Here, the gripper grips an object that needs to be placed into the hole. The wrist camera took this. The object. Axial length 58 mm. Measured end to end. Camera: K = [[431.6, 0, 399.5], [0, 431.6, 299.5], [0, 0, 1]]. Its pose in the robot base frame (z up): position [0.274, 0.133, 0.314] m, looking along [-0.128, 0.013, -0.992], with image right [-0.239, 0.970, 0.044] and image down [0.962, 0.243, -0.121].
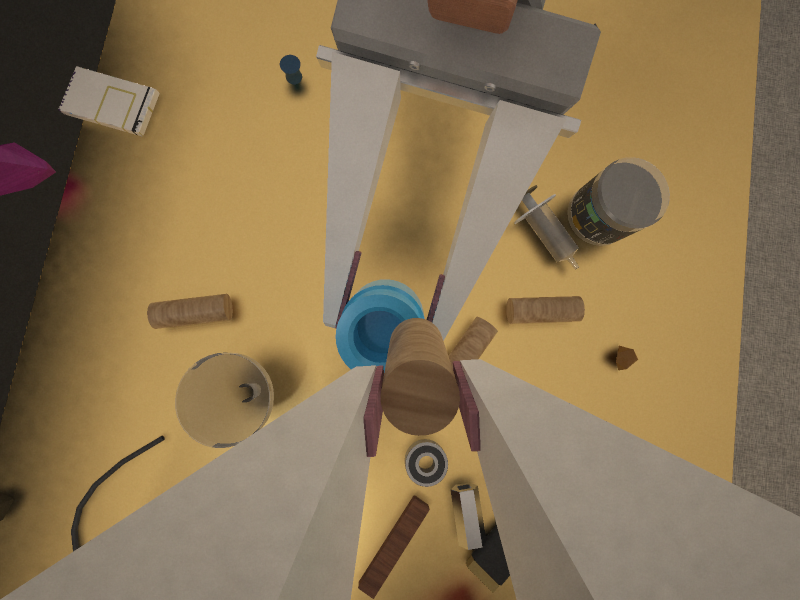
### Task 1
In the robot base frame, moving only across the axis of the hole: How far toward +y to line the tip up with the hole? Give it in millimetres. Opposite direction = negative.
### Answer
-15

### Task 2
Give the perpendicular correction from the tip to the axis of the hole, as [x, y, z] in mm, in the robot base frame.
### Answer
[3.0, -15.0, -0.9]

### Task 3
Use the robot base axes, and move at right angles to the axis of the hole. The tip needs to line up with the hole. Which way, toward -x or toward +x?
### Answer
+x

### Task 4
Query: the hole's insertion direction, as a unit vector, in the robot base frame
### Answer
[-0.28, 0.00, -0.96]

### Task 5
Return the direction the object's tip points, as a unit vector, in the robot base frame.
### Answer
[-0.28, 0.00, -0.96]
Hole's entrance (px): (379, 338)
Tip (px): (416, 343)
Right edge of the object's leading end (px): (442, 344)
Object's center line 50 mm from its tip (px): (419, 387)
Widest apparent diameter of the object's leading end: 53 px
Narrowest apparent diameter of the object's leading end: 51 px
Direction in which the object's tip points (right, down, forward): [0.02, -0.15, 0.99]
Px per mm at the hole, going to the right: 2.4

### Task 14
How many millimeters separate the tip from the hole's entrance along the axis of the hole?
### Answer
Unclear from nearly end-on: probably 0 to 15 mm. A side view would settle it.
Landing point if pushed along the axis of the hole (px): (416, 339)
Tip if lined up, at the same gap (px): (378, 342)
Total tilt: 0 degrees
